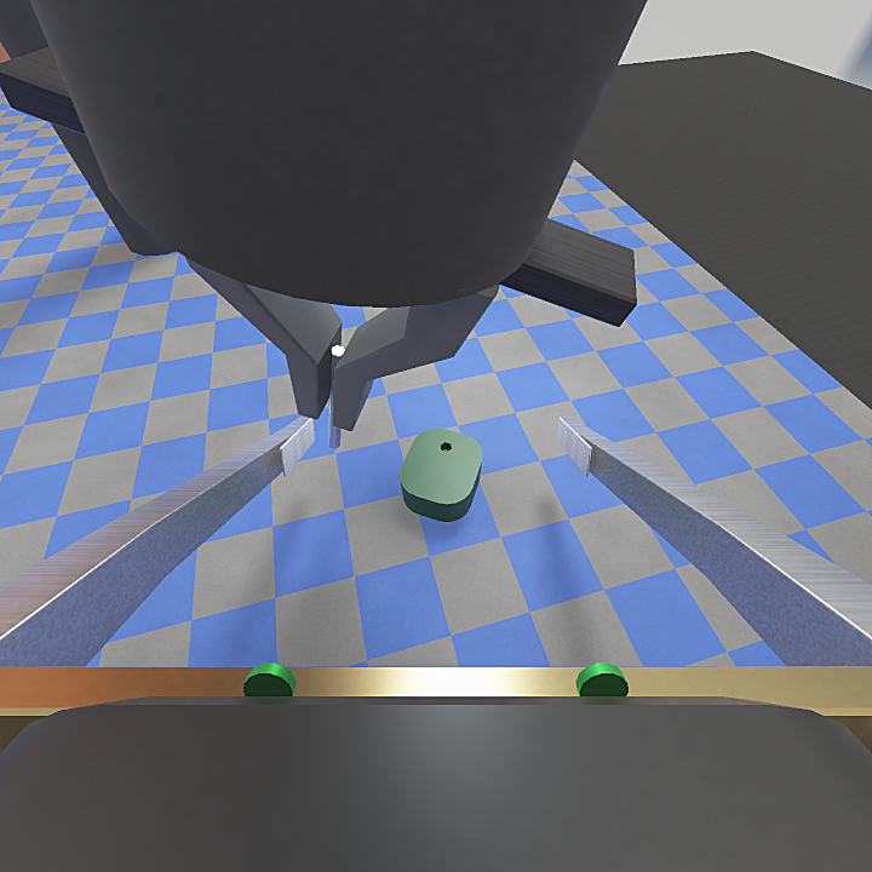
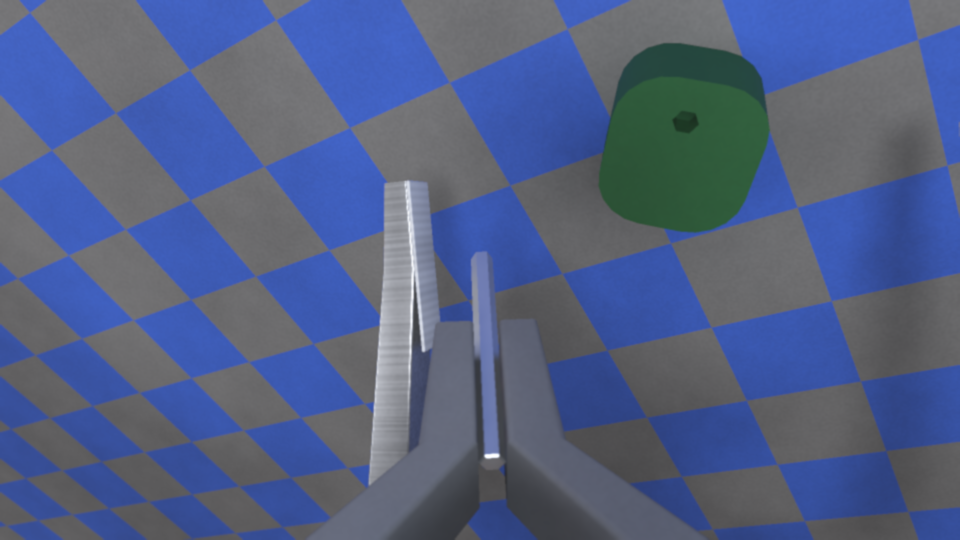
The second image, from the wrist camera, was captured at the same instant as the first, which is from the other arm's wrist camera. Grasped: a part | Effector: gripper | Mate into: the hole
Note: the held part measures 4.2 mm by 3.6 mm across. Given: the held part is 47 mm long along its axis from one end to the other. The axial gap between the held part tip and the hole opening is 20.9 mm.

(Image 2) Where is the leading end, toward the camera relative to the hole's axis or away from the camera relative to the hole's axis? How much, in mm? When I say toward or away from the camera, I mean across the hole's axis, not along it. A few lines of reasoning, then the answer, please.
Image 2: leading end at (481, 258), hole at (685, 122)
Image 1: leading end at (334, 444), hole at (446, 447)
Let g be the gap along the axis, d the offset away from image 2's camera, and s the offset to the right in image 2
s ≈ -32.5 mm
In image 2 it looks 25.2 mm out along the axis: 0.47 g + 0.86 d + 0.21 s = 25.2
In image 1 it looks 0.8 mm out along the axis: 0.58 g - 0.77 d - 0.26 s = 0.8
Solving: g = 21.0 mm, d = 25.8 mm
Final answer: Away, 25.8 mm
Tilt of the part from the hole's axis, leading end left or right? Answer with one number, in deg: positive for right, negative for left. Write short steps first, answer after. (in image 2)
Leading end at (481, 258)
30 mm back along its center line: (487, 374)
If it were straight, that would be at (441, 369)
The difference has a component of 45.4 px right
At about 6.03 px/mm, that's 45.4 / 6.03 = 7.5 mm
Its back end leans asin(7.5 / 30) = 14° that way, so its leading end points left
Final answer: -14
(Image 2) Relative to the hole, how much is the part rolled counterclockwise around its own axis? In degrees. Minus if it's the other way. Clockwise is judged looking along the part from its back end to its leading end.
6
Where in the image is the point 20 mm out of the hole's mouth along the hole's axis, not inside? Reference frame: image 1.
(446, 415)
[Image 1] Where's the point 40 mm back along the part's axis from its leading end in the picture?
(337, 369)
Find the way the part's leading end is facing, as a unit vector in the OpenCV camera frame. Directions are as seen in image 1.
[-0.22, 0.53, 0.82]
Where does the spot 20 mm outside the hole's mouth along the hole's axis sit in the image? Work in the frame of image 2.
(683, 179)
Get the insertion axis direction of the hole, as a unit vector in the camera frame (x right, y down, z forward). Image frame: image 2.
[0.23, -0.63, 0.74]
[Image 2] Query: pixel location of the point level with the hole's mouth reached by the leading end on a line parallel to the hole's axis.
(502, 198)
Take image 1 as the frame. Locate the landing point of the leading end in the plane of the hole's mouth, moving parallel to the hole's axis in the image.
(345, 475)
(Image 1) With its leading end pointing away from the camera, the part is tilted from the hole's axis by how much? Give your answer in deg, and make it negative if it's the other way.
7
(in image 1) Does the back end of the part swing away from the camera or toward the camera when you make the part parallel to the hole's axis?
Away
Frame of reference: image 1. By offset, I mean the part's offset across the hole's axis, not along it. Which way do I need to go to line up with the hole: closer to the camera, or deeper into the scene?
Deeper into the scene.
